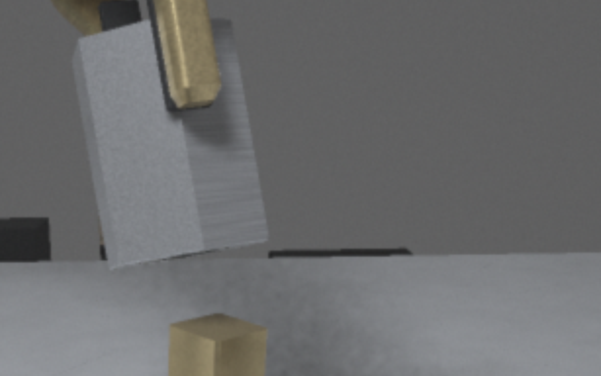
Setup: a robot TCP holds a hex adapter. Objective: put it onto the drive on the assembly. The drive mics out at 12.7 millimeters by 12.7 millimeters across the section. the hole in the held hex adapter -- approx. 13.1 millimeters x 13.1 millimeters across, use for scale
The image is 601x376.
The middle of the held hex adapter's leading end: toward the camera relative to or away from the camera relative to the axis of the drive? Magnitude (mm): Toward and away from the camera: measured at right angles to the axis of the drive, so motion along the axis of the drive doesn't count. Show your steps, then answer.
Leading end at x=187, y=255, drive at x=218, y=326
Gap along the axis ≈ 12.5 mm
Pushed straight on, it lands at x=185, y=325
Its miss has a component of 0.1 px away from the camera
Scale that way ≈ 1.65 px/mm
Offset = 0.1 / 1.65 = 0.1 mm
Answer: away, 0.1 mm
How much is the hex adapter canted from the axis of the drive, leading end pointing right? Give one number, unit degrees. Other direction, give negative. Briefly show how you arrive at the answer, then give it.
Leading end at x=187, y=255
30 mm back along its center line: x=156, y=82
If it were straight, that would be at x=192, y=76
The difference has a component of 37.2 px left
At about 5.97 px/mm, that's 37.2 / 5.97 = 6.2 mm
Its tail end leans asin(6.2 / 30) = 12° that way, so its leading end points right
Answer: +12
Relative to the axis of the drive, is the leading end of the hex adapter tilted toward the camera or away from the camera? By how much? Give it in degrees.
toward, 14°
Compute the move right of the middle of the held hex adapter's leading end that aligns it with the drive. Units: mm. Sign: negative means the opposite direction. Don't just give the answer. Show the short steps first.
Leading end at x=187, y=255, drive at x=218, y=326
Gap along the axis ≈ 12.5 mm
Pushed straight on, it lands at x=185, y=325
Its miss has a component of 33.1 px left
Scale that way ≈ 5.7 px/mm
Offset = 33.1 / 5.7 = 5.8 mm
Answer: +5.8
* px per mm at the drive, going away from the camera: 1.6
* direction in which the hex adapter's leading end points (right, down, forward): [0.17, 0.98, 0.03]
